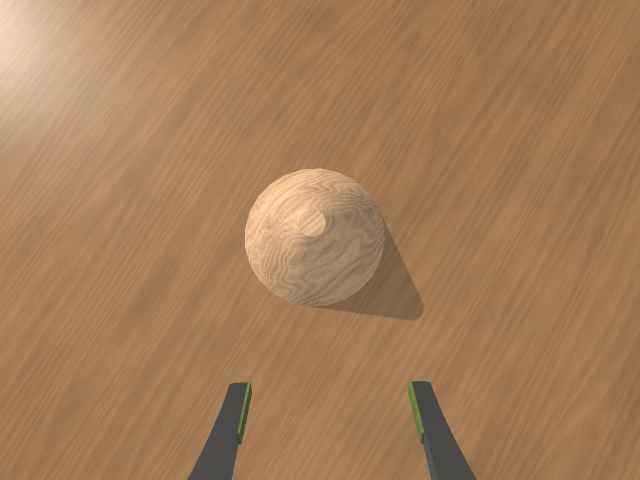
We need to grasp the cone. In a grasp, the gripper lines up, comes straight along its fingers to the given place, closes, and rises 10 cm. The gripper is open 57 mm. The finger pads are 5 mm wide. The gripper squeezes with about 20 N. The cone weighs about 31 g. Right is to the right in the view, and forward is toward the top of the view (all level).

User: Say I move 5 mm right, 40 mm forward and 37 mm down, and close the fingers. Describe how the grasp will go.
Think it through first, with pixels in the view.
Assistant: Open fingertips: (279, 284) and (401, 283)
Their height above the table: 17 mm
Way in: clear.
Between the pads: nothing. They close 4 mm short of it.
Answer: The fingers miss it, and close on air.

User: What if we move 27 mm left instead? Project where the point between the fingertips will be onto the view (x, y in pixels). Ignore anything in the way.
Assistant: (256, 386)

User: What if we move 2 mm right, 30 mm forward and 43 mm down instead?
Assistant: (332, 305)

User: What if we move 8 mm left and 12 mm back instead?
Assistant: (307, 420)

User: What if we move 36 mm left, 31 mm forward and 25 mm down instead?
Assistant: (247, 302)

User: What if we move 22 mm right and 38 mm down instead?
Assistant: (377, 371)
